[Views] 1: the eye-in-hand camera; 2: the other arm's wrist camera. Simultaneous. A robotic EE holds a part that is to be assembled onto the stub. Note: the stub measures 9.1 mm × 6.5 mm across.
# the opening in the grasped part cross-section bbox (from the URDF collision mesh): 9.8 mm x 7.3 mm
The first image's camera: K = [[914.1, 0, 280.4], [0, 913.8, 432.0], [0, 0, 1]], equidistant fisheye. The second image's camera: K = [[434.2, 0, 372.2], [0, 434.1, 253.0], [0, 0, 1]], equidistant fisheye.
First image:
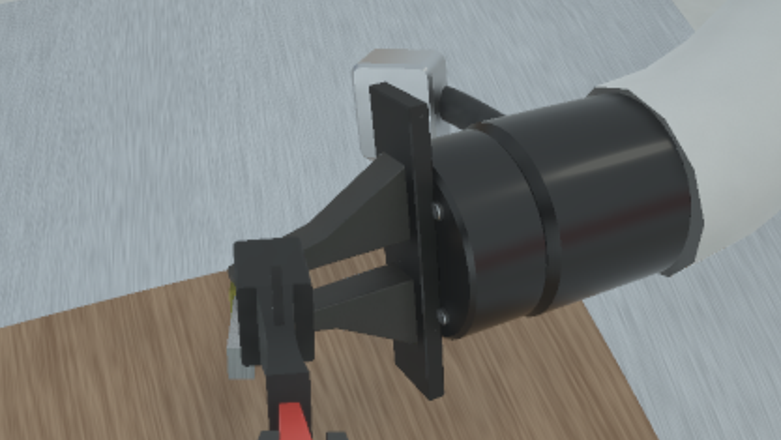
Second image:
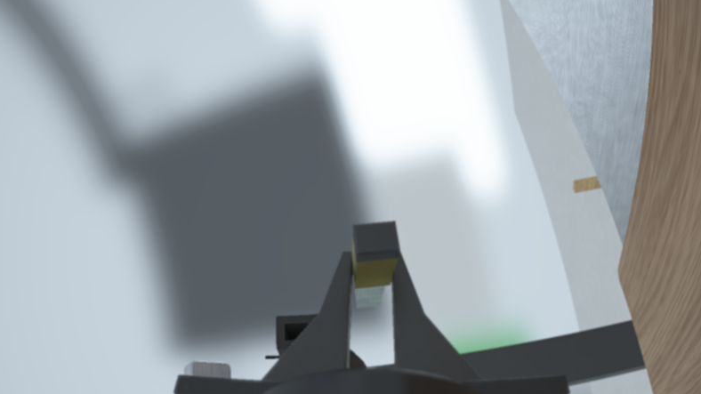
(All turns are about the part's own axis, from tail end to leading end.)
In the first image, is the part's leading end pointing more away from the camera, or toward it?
Away

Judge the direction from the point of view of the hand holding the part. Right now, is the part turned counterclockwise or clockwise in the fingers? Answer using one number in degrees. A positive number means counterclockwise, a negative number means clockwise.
2
